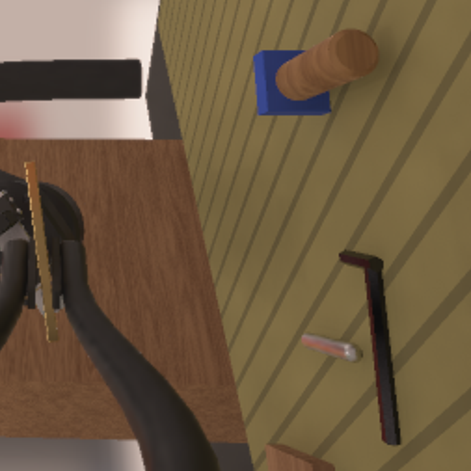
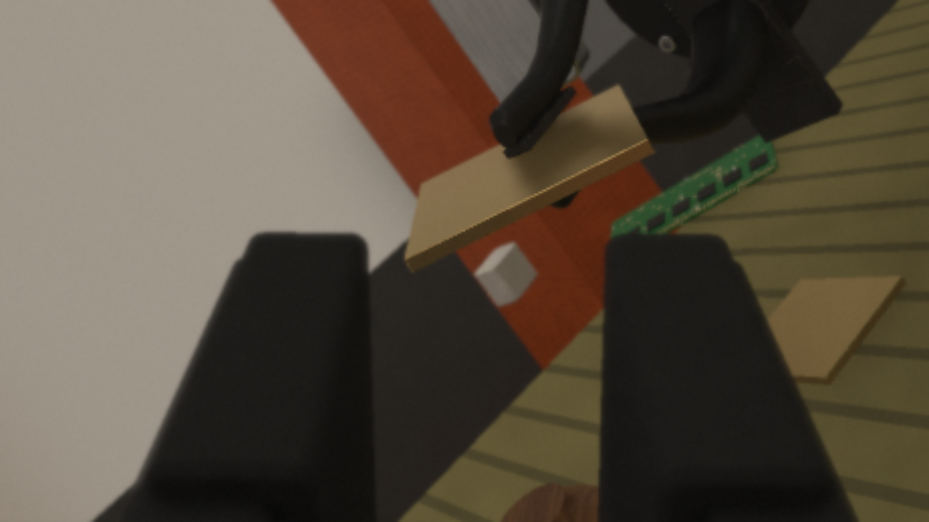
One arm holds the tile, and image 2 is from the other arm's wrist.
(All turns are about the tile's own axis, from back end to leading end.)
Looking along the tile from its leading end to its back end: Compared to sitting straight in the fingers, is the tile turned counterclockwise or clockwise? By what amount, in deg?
Clockwise, 8.5 degrees
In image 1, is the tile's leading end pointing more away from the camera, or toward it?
Away
